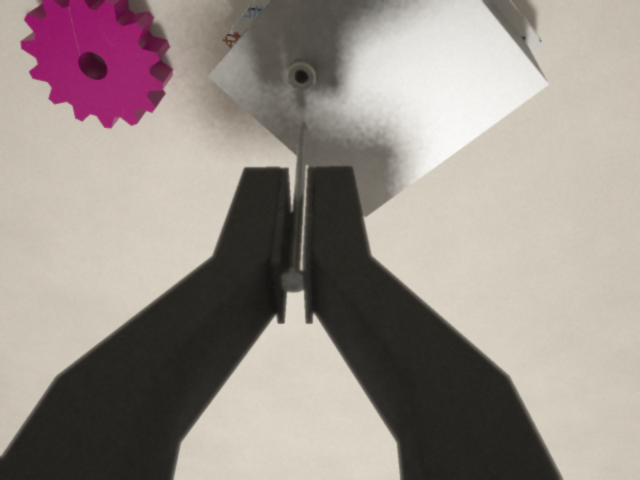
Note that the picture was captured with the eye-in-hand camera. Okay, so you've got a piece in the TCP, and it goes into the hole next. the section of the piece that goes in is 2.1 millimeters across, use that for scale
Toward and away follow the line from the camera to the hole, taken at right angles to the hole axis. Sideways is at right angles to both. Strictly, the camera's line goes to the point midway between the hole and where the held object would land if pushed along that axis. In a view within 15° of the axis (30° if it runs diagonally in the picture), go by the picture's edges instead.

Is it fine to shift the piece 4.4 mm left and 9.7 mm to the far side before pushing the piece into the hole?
No. That move goes the wrong way. Tilt the piece's rear end 8° left, pivoting on its tip. Move the piece 4.4 mm left and 9.7 mm to the near side. Then guide it straight in.
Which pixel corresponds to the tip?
(304, 121)
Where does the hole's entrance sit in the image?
(300, 77)
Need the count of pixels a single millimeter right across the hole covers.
4.5
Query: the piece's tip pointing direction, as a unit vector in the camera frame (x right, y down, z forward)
[0.01, -0.65, 0.76]
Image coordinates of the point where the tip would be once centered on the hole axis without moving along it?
(300, 77)
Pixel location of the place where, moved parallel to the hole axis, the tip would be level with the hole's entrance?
(304, 121)
